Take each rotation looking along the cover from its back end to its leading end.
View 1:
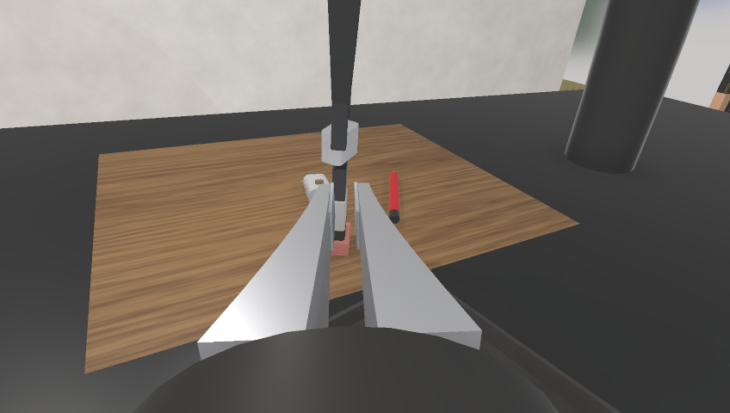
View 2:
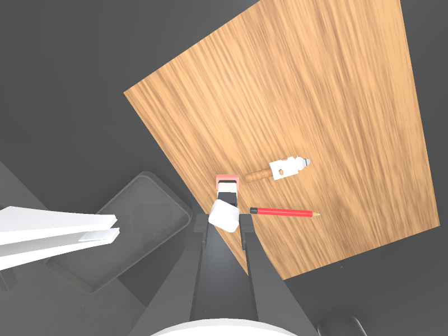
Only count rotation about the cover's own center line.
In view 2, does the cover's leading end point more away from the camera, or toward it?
away

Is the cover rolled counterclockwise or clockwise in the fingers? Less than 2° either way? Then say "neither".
clockwise

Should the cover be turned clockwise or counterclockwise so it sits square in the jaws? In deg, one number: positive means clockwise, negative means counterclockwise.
-26
